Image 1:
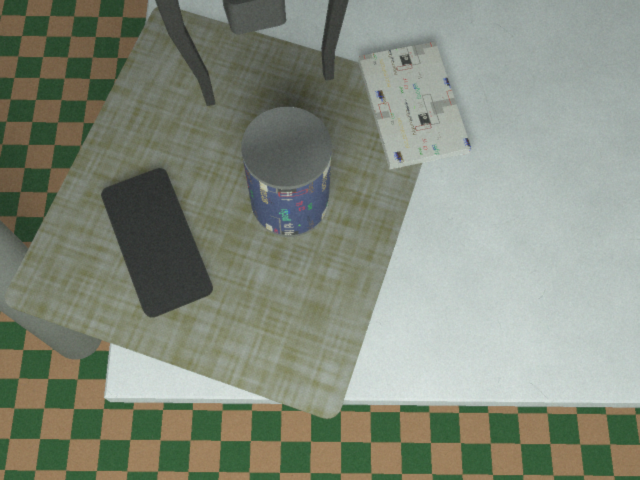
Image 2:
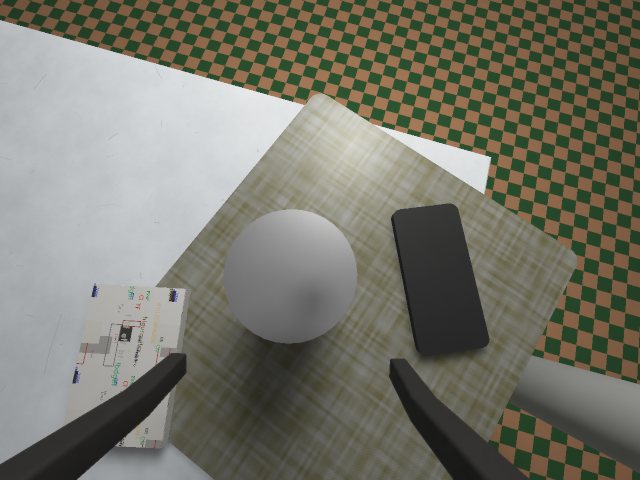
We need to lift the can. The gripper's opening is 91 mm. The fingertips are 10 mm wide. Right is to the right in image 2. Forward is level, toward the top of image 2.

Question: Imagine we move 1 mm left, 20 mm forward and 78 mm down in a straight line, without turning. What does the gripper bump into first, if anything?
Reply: Nothing
